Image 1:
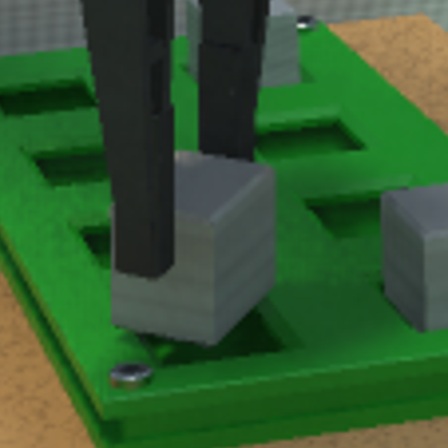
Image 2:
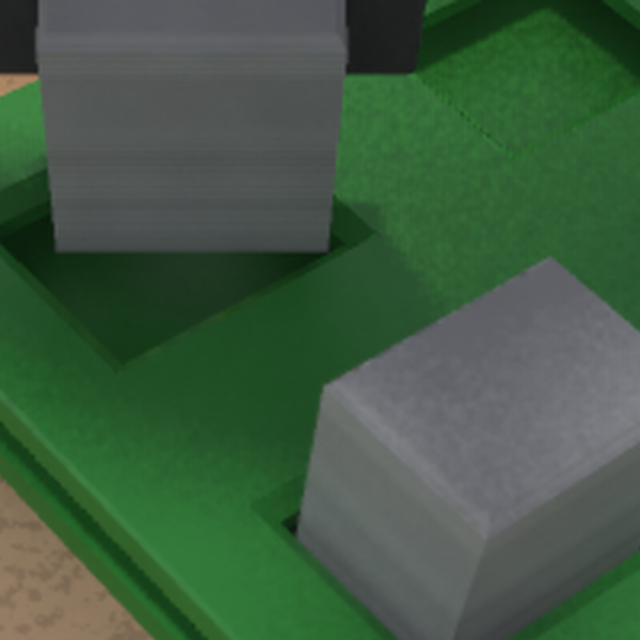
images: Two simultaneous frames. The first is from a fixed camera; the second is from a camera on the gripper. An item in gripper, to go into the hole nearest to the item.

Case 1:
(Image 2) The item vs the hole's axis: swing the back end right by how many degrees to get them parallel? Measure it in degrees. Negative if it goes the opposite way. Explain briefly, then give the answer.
Lower end at (192, 182)
10 mm back along its center line: (192, 83)
If it were straight, that would be at (200, 77)
The difference has a component of 7.6 px left
At about 12.25 px/mm, that's 7.6 / 12.25 = 0.6 mm
Its back end leans asin(0.6 / 10) = 3° that way, so its lower end points right
Answer: 3

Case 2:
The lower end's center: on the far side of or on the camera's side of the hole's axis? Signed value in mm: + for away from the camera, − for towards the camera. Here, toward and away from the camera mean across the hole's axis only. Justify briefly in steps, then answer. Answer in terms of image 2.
Image 2: lower end at (192, 182), hole at (168, 223)
Image 1: lower end at (194, 310), hole at (209, 325)
Let g be the gap along the axis, d the offset away from image 2's camera, and s the offset to the right in image 2
s ≈ 1.8 mm
In image 2 it looks 3.4 mm out along the axis: 0.77 g + 0.64 d = 3.4
In image 1 it looks -2.3 mm across the axis (right is positive): -0.88 d + 0.48 s = -2.3
Solving: g = 1.4 mm, d = 3.6 mm
Answer: 3.6

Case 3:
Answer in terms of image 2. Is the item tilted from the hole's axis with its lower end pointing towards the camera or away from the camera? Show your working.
If it were straight, the item would be seen about 51° from end-on
It's seen about 47° from end-on
Its back end leans 51 - 47 = 4° towards the camera, so its lower end points away from the camera
Answer: away

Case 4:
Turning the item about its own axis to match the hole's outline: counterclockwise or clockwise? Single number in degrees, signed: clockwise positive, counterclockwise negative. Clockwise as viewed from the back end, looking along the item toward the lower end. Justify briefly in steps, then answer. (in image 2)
Across its lower end, its midline runs from (70, 182) to (313, 182)
Matched to the hole, that would run from (95, 241) to (285, 125)
So it's rolled about 39° clockwise
Answer: -39
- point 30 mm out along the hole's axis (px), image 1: (200, 135)
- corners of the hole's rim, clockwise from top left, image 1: (131, 307), (250, 291), (291, 345), (166, 362)
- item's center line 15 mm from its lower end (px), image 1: (194, 219)
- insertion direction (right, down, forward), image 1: [0.05, 0.99, 0.11]
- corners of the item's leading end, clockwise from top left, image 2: (72, 116), (311, 116), (315, 250), (68, 250)
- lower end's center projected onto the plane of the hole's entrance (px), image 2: (190, 196)
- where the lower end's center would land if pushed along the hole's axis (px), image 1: (194, 319)
